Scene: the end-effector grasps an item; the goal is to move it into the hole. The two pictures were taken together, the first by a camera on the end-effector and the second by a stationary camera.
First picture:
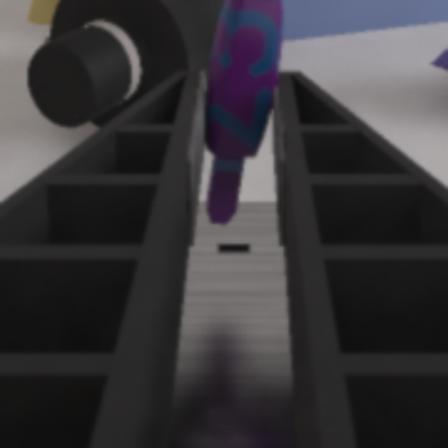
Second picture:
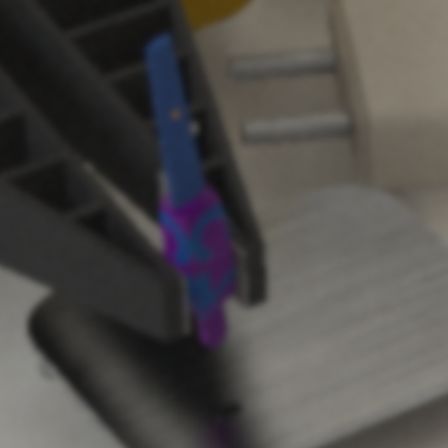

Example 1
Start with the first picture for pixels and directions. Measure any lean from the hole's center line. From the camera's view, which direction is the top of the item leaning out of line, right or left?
Right
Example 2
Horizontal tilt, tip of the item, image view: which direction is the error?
Left
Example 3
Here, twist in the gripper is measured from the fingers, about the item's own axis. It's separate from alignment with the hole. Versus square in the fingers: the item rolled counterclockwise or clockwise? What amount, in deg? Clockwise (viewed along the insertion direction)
Unclear from this view: somewhere between 3 degrees clockwise and 31 degrees counterclockwise. I'd look again from closer, or from another side.
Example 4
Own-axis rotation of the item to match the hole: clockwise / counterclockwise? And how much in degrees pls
Can't tell exactly from this view: somewhere between 40 degrees clockwise and 6 degrees clockwise. I'd look again from closer, or from another side.
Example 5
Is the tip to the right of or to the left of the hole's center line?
Left
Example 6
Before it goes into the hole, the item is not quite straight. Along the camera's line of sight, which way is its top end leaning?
Away from the camera
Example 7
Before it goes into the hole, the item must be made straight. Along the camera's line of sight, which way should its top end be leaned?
Toward the camera
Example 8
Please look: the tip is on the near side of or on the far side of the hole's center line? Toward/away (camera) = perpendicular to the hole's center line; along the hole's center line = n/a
Near side
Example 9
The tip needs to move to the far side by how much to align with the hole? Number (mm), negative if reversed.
5.9
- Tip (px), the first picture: (218, 222)
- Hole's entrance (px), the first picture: (233, 248)
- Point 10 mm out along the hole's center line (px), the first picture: (233, 183)
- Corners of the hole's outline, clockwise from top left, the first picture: (217, 243), (249, 243), (249, 253), (217, 253)
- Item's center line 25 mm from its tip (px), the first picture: (248, 41)
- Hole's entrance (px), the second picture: (227, 411)
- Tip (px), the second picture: (216, 343)
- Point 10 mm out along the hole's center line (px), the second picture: (225, 357)
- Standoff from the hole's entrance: 7.7 mm
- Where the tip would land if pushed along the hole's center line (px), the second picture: (218, 385)
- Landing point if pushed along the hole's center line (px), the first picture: (218, 275)
